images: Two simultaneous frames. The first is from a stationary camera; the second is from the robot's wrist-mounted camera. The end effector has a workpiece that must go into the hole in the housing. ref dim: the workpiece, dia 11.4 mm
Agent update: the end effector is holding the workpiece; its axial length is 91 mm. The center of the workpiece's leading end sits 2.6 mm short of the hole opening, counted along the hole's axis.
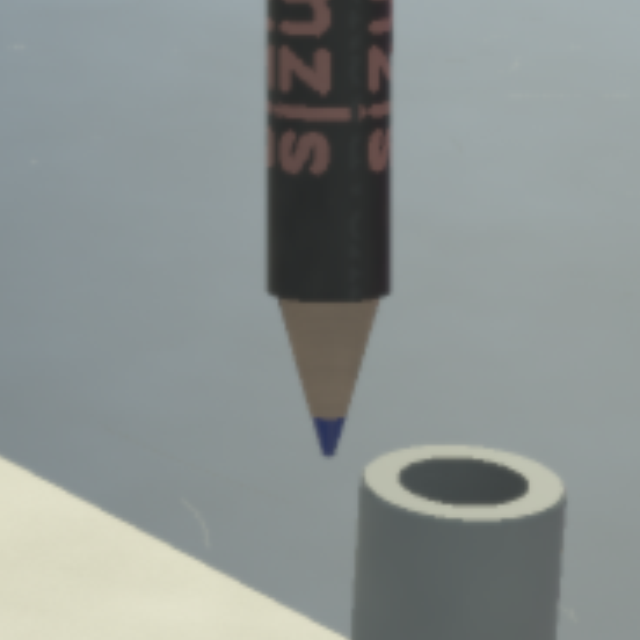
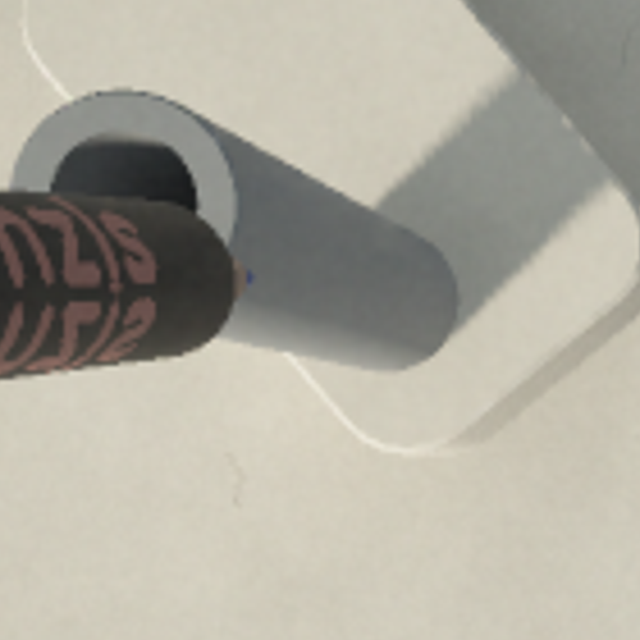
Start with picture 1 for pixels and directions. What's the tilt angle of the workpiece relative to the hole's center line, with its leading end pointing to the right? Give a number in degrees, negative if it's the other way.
+3
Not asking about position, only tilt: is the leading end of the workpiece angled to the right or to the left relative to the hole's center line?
Right
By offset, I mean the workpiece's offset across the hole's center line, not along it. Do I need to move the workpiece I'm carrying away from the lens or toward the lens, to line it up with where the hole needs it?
I need to move it away from the lens.
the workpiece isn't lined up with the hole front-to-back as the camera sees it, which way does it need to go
back, away from the camera
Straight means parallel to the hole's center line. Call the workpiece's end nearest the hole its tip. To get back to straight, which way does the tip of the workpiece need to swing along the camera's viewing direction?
Away from the camera
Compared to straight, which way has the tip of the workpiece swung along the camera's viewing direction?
Toward the camera
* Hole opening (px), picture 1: (463, 481)
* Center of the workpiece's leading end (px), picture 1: (328, 455)
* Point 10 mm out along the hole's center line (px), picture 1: (470, 380)
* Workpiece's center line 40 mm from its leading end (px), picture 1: (328, 25)
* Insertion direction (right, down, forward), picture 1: [-0.03, 0.96, 0.27]
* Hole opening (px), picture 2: (123, 202)
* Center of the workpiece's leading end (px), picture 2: (246, 277)
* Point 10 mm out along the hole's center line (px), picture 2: (64, 180)
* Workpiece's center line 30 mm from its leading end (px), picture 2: (47, 282)
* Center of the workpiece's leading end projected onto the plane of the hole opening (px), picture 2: (258, 281)
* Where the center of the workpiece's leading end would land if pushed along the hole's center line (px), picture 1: (326, 481)
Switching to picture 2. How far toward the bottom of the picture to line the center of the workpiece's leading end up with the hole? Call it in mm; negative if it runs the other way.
-2.5
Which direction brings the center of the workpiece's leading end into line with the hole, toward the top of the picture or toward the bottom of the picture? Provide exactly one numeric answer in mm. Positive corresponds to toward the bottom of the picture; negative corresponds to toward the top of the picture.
-2.5
